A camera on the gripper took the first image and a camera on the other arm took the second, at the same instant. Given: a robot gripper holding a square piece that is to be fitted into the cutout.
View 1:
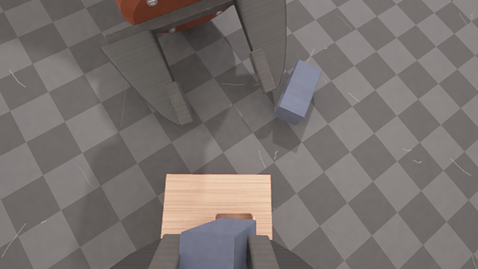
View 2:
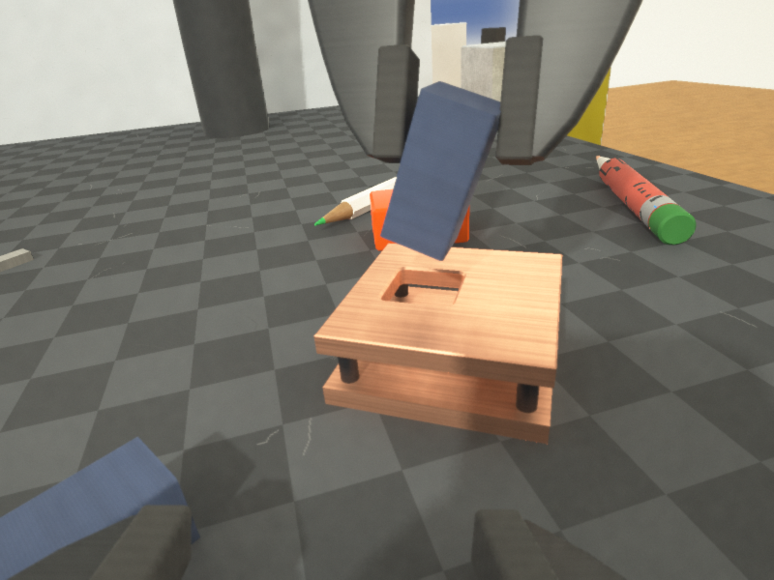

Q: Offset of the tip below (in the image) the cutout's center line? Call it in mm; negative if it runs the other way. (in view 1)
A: -0.3

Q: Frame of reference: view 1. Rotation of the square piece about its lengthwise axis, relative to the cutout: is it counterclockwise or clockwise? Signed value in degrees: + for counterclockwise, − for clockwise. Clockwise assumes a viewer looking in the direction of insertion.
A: -1

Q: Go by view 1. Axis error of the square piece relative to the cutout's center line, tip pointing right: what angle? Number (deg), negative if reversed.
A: 19

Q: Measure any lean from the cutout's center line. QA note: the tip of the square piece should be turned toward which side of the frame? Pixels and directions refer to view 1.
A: Left
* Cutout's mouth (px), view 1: [234, 234]
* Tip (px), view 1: [237, 239]
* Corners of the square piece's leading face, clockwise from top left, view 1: [219, 217], [256, 219], [256, 263], [217, 258]
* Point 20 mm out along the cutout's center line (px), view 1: [237, 242]
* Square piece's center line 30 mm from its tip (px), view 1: [213, 258]
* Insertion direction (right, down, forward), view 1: [-0.09, 0.25, 0.96]
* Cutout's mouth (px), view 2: [423, 285]
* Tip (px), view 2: [420, 236]
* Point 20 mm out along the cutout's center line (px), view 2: [420, 218]
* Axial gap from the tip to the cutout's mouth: 14.9 mm
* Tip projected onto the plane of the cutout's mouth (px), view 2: [422, 285]
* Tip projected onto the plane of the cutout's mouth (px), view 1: [234, 233]

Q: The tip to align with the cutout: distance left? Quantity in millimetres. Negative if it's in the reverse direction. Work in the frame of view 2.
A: -0.3
